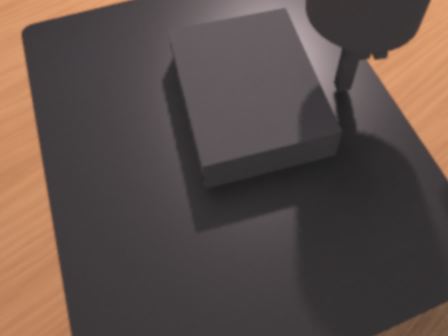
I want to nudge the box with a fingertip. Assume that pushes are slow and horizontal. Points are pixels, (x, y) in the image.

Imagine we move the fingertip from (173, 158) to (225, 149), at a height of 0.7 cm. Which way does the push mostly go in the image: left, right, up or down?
right

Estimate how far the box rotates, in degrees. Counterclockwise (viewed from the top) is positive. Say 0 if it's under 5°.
14
